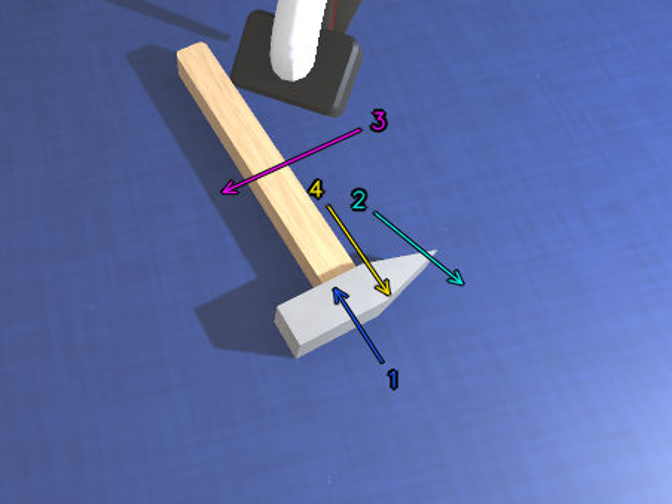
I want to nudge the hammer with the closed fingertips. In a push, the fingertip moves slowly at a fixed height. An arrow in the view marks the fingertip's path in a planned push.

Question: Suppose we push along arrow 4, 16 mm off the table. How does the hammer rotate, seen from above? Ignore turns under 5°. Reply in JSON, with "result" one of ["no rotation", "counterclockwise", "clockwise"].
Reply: {"result": "clockwise"}
